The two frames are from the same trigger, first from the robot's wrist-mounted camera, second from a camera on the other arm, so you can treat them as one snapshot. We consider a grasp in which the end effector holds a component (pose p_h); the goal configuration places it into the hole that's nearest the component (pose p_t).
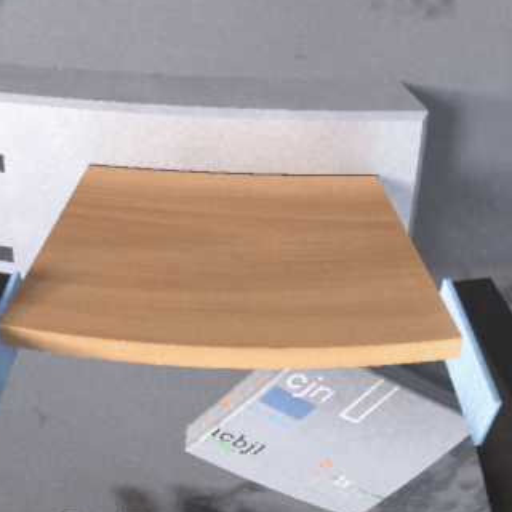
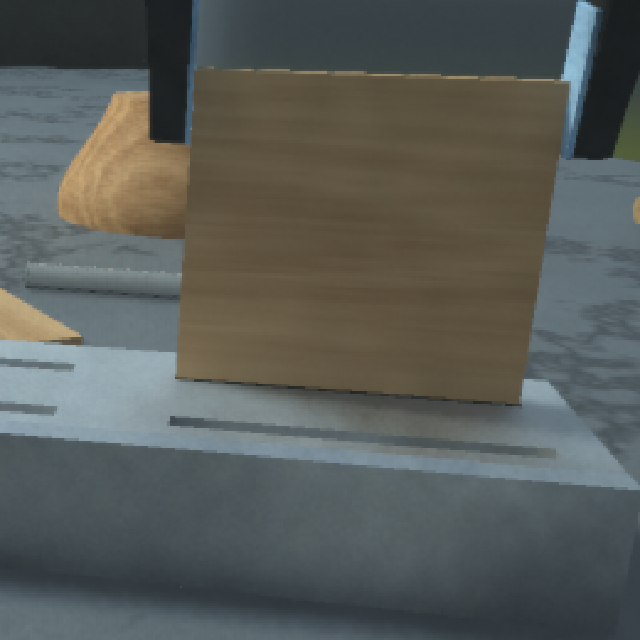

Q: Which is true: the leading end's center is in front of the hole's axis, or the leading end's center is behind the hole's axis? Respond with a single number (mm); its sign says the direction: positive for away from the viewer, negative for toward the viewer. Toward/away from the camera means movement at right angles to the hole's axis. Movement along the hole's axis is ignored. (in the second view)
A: 0.1
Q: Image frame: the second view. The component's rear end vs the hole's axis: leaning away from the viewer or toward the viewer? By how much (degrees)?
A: 0°
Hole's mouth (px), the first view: (233, 181)
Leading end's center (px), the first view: (232, 181)
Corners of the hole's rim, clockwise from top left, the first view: (88, 163), (379, 174), (376, 192), (89, 181)
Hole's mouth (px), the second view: (343, 388)
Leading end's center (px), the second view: (342, 387)
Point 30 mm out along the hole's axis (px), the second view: (362, 216)
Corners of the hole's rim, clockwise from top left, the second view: (175, 372), (517, 398), (523, 407), (174, 379)
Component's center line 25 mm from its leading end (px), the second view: (357, 245)
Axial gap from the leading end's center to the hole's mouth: 0.1 mm
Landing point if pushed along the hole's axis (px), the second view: (341, 388)
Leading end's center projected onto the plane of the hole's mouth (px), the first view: (232, 181)
